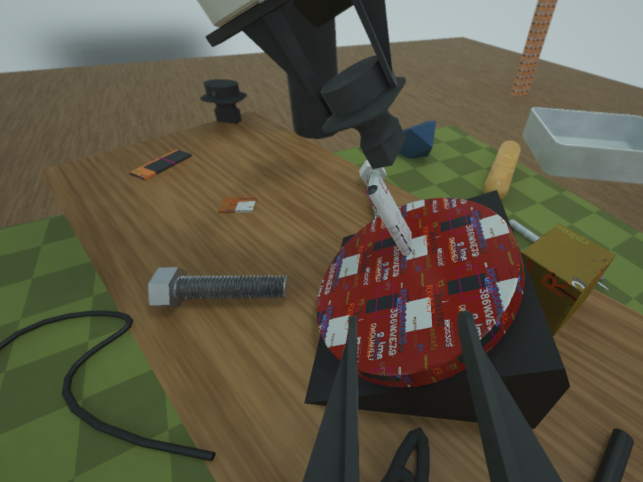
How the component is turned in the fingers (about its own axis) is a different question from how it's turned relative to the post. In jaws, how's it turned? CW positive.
+17.0°
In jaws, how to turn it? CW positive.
-17.0°
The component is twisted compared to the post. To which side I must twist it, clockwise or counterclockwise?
Counterclockwise
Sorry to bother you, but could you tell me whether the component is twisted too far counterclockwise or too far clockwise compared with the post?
Clockwise
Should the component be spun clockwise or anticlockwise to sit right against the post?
anticlockwise
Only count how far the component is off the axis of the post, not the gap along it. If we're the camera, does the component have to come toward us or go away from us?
toward us
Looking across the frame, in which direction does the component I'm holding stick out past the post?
To the right.
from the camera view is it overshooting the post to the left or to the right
to the right
